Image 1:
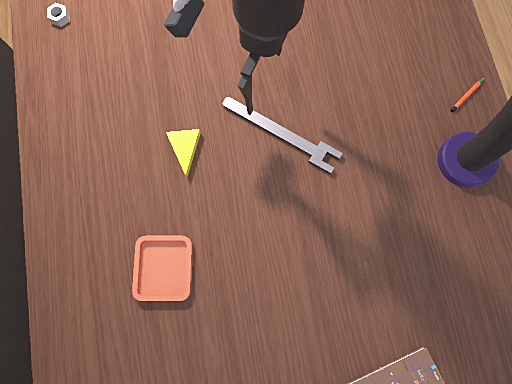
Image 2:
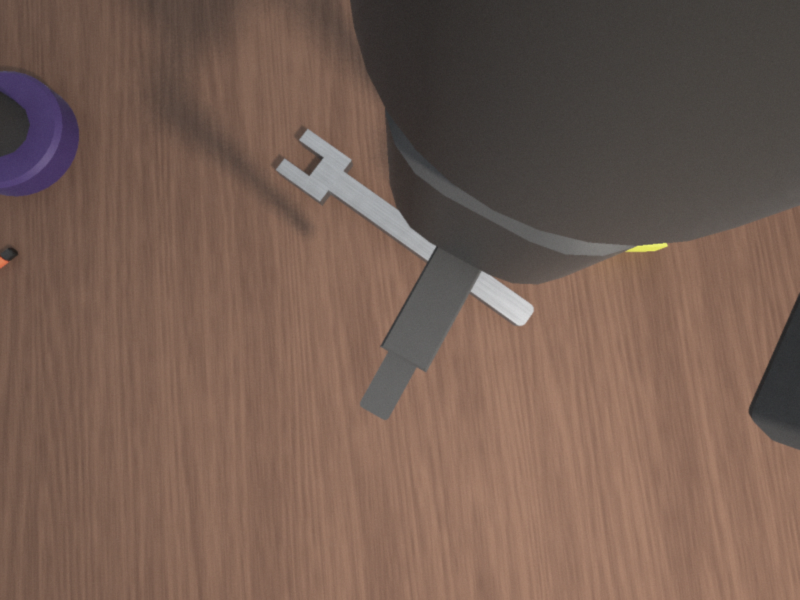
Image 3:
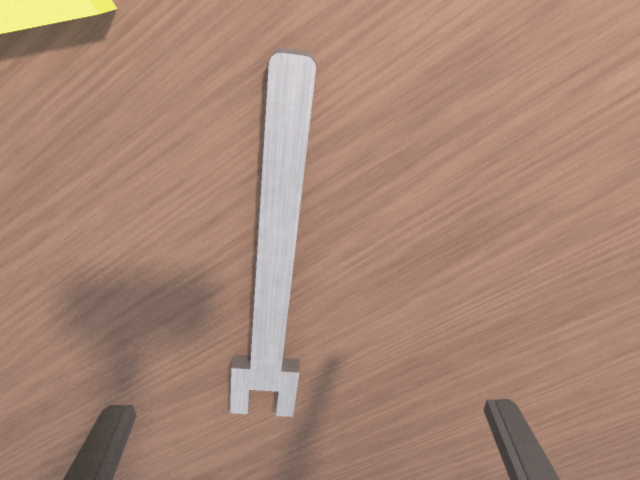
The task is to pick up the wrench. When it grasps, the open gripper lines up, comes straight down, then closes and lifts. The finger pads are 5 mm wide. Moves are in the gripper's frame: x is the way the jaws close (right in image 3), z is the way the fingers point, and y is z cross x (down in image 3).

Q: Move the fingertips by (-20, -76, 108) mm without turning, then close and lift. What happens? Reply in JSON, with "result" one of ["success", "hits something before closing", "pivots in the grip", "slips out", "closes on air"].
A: {"result": "closes on air"}

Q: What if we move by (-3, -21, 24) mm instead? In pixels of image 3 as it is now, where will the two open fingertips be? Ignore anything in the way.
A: (135, 290) and (460, 286)

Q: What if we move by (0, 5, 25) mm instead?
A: (165, 350) and (454, 346)

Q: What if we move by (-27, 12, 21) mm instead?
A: (80, 377) and (370, 373)

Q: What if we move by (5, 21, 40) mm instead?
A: (198, 350) and (451, 347)

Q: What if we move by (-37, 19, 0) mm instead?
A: (18, 455) and (342, 449)

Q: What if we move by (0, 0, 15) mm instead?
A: (152, 364) and (467, 360)

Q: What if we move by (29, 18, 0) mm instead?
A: (250, 447) and (570, 441)
